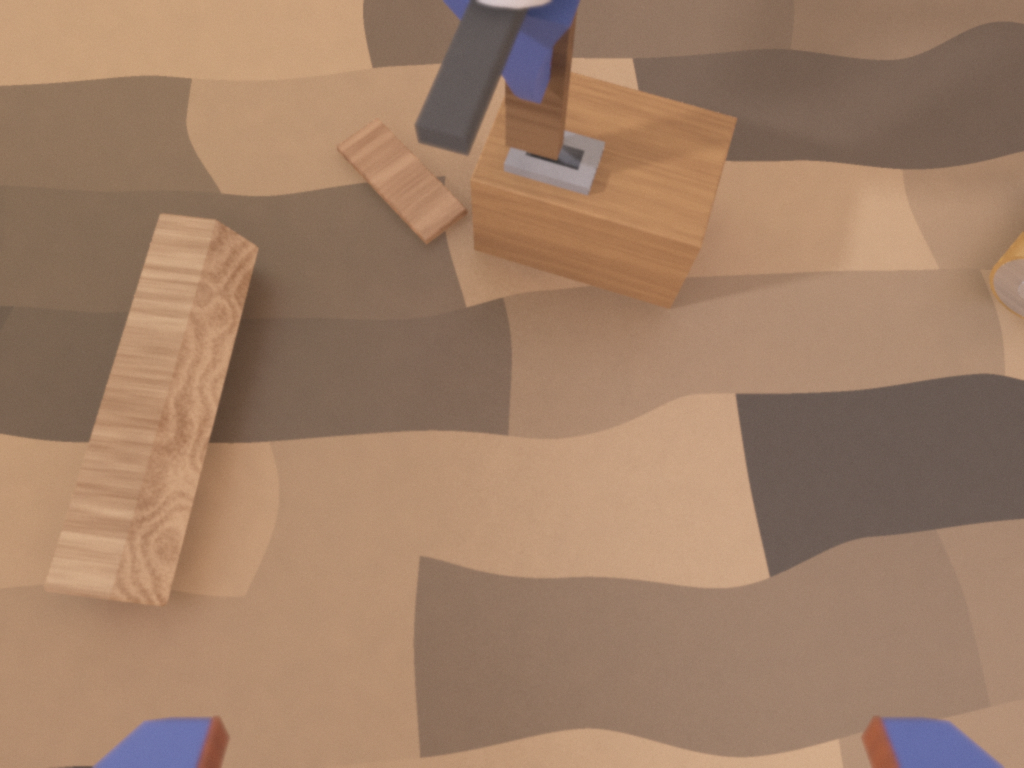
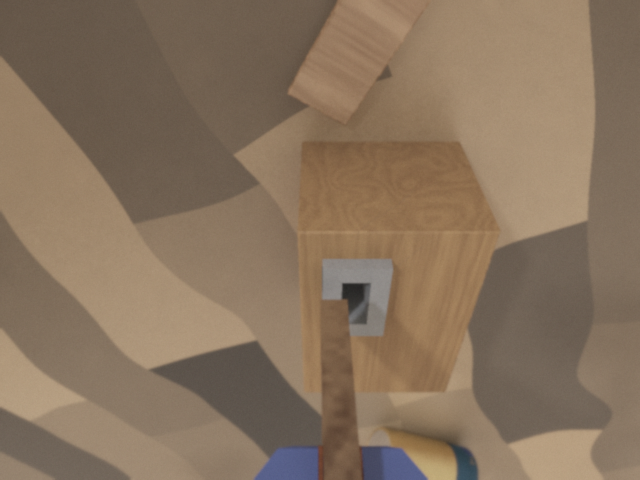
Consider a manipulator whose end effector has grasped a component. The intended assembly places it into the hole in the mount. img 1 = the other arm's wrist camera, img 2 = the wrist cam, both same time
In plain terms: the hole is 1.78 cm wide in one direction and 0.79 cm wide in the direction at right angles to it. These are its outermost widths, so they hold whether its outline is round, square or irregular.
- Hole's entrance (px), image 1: (555, 152)
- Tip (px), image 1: (534, 144)
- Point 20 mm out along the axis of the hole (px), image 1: (559, 111)
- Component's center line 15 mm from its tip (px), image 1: (536, 111)
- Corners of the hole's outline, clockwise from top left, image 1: (532, 135), (584, 150), (578, 170), (525, 155)
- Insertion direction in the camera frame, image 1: [-0.02, 0.32, 0.95]
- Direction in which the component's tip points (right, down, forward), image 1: [0.00, 0.34, 0.94]
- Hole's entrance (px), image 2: (355, 304)
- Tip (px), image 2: (333, 320)
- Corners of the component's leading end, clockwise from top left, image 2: (320, 299), (347, 298), (344, 340), (320, 340)
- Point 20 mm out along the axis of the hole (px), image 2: (359, 365)
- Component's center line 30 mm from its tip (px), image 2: (338, 431)
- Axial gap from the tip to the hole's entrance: 10.2 mm
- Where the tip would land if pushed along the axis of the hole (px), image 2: (332, 291)
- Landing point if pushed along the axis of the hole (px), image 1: (532, 164)
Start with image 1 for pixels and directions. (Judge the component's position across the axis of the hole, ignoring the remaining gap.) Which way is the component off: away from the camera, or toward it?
toward
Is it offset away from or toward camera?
Toward
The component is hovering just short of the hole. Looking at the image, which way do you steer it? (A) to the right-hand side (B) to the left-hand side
A
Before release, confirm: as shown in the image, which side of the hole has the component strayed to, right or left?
Left
